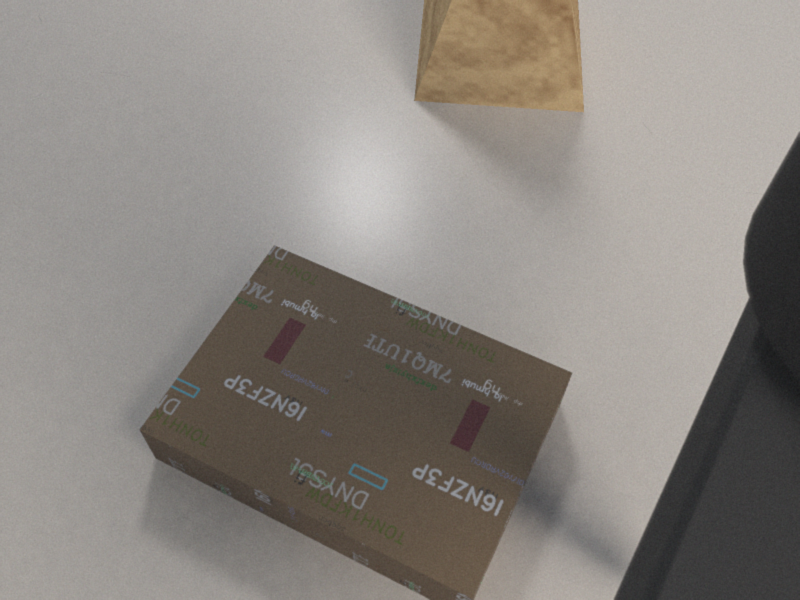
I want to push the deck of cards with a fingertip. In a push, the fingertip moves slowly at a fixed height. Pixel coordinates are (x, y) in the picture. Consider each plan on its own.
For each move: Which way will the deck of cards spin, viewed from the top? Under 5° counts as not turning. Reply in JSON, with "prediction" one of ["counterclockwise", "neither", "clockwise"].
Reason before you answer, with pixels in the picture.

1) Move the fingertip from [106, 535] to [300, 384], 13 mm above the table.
Center of mass: [362, 415]
Looking along the push, its line passes 16 mm left of the center of mass.
Pushing on the left turns it clockwise.
Answer: {"prediction": "clockwise"}

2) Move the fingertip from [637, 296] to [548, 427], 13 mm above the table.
Center of mass: [362, 415]
Looking along the push, its line passes 41 mm left of the center of mass.
Pushing on the left turns it clockwise.
Answer: {"prediction": "clockwise"}
